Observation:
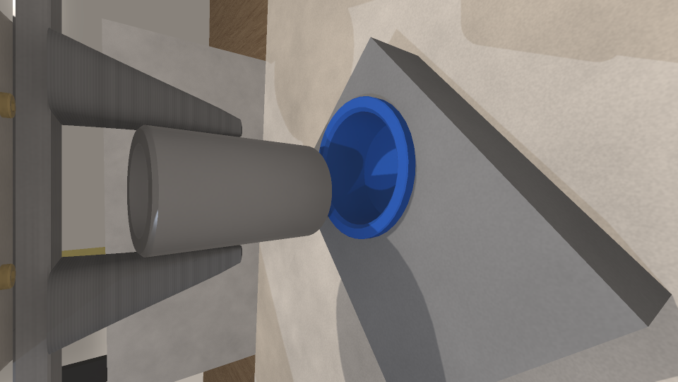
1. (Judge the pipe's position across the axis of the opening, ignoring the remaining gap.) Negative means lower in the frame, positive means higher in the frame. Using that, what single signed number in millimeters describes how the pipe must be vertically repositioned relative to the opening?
+8.9 mm
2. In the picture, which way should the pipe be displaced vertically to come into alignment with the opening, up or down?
Up
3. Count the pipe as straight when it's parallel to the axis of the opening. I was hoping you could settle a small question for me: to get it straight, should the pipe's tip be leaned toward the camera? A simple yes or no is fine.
Yes
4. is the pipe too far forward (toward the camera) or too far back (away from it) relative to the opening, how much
too far back, 25.5 mm
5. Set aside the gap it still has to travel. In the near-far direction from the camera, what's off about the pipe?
It's too far from the camera.
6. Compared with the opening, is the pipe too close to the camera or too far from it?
Too far
